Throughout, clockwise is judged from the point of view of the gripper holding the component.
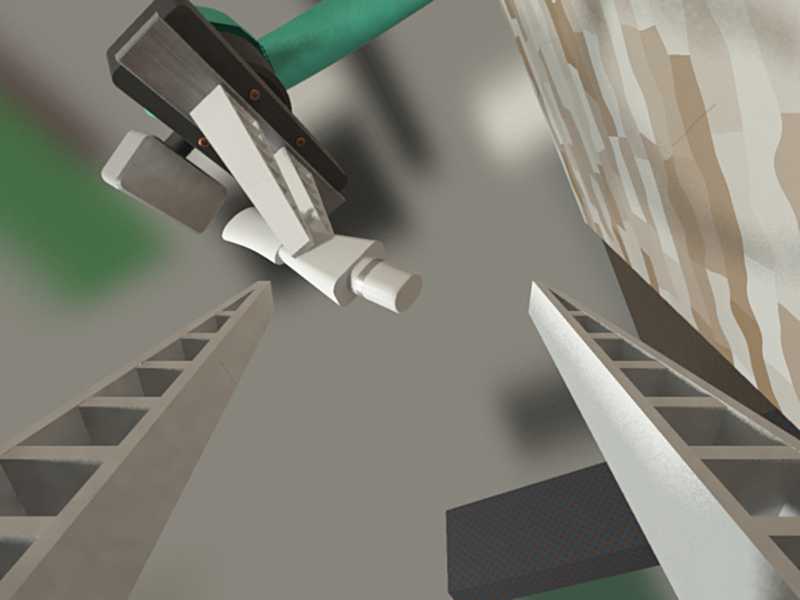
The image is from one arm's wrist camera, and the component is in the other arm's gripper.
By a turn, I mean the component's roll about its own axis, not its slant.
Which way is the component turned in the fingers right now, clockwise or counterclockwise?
Counterclockwise
